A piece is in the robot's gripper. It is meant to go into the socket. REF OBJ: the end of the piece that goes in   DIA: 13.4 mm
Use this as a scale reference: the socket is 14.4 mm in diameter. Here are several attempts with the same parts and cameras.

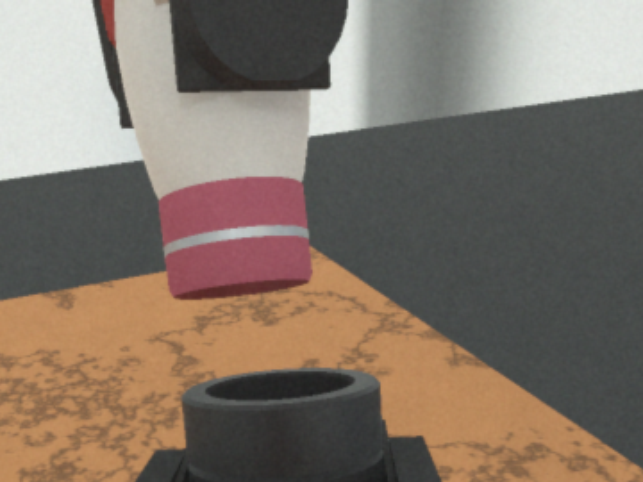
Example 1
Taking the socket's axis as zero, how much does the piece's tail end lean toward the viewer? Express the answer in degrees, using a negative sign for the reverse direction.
-9
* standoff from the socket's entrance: 10.0 mm

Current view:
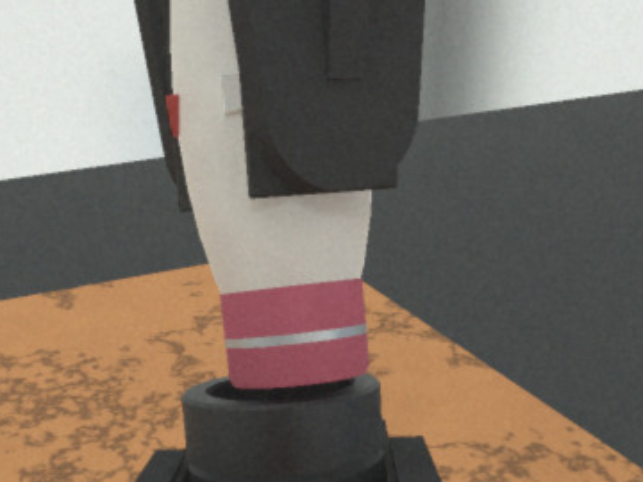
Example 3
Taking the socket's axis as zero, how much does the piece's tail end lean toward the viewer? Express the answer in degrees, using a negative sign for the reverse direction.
-4
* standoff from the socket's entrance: 1.2 mm

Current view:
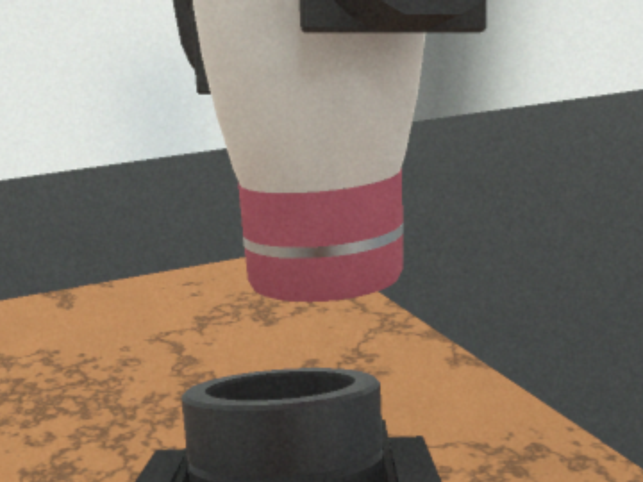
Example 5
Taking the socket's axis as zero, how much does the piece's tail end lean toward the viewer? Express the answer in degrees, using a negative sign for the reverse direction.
+13
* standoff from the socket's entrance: 10.7 mm

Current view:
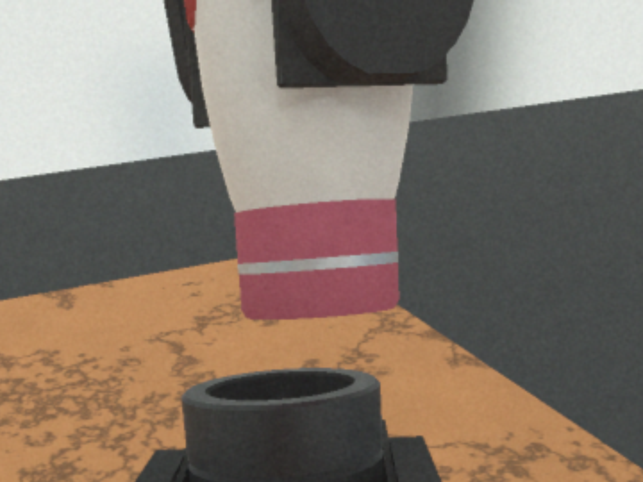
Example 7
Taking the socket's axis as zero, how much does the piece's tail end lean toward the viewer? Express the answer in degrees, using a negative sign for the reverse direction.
-2
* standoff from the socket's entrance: 8.0 mm
